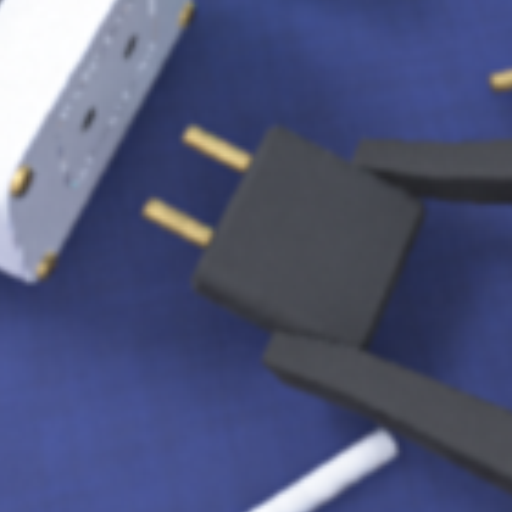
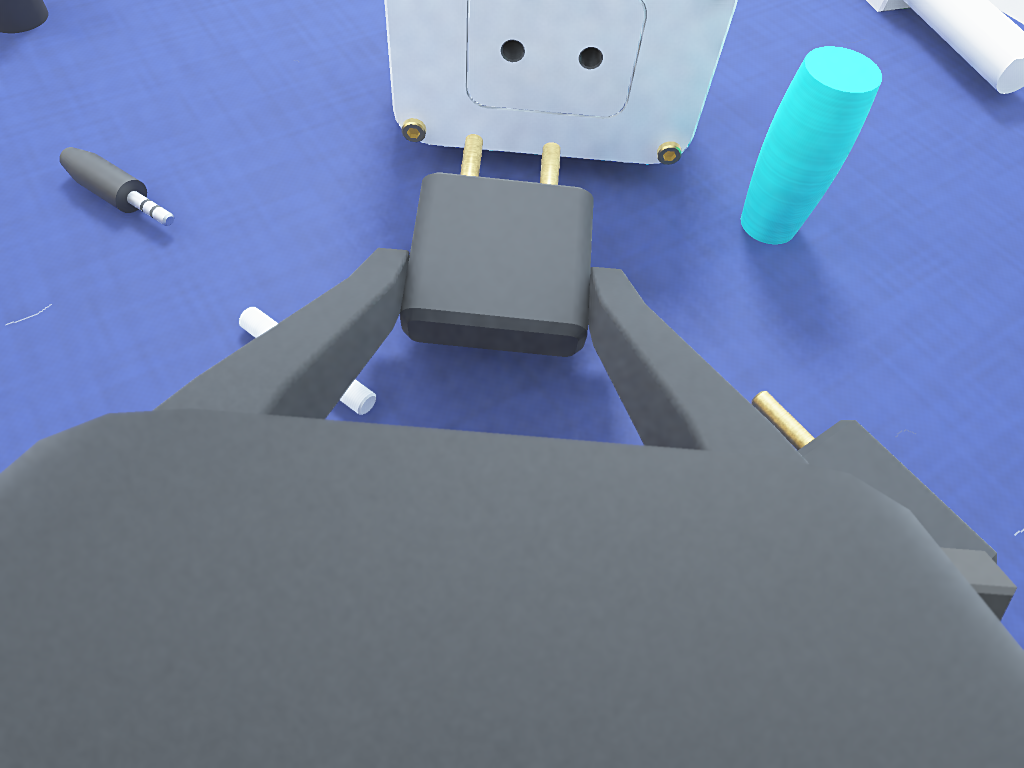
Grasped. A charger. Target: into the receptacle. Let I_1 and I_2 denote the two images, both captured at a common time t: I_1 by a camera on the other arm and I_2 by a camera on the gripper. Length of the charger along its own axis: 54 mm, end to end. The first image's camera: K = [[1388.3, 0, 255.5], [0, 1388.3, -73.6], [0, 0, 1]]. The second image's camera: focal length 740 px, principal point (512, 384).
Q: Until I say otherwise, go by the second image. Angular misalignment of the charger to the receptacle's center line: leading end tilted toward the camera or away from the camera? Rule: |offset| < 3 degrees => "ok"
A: Toward

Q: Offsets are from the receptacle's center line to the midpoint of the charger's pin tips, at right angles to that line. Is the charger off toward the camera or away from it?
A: away
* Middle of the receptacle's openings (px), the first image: (109, 82)
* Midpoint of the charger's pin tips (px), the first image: (166, 169)
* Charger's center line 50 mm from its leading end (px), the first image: (373, 278)
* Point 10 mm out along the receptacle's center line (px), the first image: (151, 100)
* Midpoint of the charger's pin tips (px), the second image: (513, 143)
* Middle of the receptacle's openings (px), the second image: (551, 54)
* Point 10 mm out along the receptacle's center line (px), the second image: (550, 79)
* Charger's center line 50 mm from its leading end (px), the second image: (494, 321)
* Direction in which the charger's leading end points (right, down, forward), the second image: [0.08, -0.91, 0.41]
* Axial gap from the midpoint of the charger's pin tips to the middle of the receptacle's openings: 17 mm
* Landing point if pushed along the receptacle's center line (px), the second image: (516, 100)
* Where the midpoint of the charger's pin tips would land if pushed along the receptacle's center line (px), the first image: (98, 139)

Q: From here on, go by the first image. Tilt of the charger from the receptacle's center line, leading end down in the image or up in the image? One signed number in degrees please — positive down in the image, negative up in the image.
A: -4

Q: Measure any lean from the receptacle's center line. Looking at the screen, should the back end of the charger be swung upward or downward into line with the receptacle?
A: upward

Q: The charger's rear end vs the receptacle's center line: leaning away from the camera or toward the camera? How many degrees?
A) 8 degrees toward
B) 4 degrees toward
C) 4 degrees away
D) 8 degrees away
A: D
